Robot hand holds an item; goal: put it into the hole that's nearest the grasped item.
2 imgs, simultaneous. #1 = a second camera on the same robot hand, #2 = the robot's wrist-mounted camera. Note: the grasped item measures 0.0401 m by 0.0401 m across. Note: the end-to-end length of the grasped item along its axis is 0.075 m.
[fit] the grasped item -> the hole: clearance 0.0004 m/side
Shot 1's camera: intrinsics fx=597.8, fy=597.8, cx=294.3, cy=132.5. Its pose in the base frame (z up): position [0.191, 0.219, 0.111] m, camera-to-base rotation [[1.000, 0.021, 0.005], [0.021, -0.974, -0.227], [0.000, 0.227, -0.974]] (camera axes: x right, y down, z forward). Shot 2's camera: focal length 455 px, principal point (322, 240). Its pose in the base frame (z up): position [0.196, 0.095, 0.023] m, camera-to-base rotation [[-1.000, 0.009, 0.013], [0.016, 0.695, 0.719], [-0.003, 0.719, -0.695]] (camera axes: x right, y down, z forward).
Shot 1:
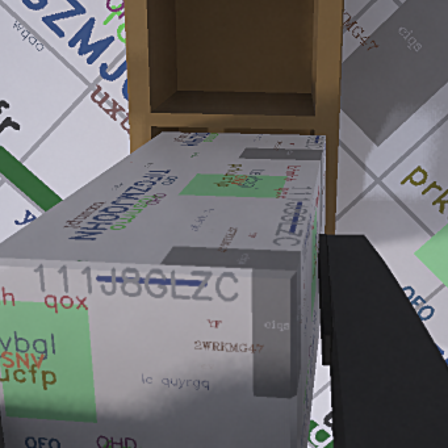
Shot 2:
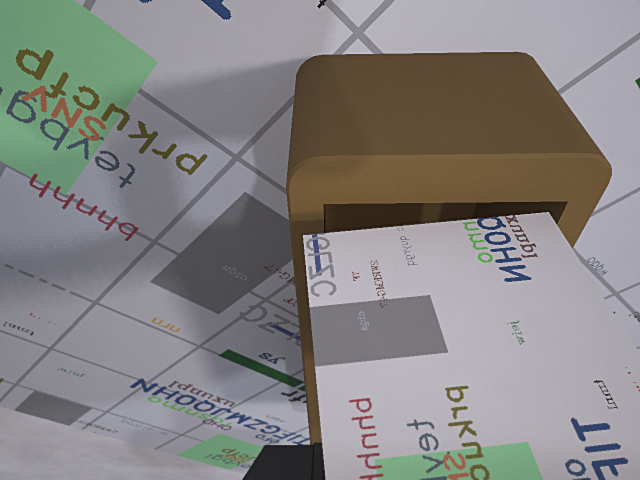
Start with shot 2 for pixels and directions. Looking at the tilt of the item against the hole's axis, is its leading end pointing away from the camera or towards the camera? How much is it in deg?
2° towards
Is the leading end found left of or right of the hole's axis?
Left
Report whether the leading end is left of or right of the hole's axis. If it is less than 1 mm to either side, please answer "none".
Left
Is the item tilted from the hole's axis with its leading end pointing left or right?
Left
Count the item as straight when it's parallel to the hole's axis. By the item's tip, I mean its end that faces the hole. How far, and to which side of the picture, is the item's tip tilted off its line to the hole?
5° to the left
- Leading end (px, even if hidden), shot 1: (245, 211)
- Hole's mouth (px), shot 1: (233, 205)
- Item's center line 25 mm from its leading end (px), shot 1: (223, 251)
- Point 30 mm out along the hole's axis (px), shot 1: (218, 255)
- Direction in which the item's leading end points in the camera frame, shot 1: [0.10, -0.22, 0.97]
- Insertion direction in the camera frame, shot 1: [0.00, -0.23, 0.97]
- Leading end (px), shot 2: (412, 294)
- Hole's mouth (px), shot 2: (427, 279)
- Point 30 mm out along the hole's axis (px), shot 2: (457, 431)
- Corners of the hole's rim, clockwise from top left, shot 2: (323, 203), (568, 201), (502, 334), (326, 336)
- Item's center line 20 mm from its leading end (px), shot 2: (441, 392)
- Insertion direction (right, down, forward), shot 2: [0.00, -0.72, 0.69]
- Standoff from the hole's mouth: 3.7 mm
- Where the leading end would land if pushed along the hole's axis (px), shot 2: (410, 279)
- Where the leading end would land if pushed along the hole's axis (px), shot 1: (246, 206)
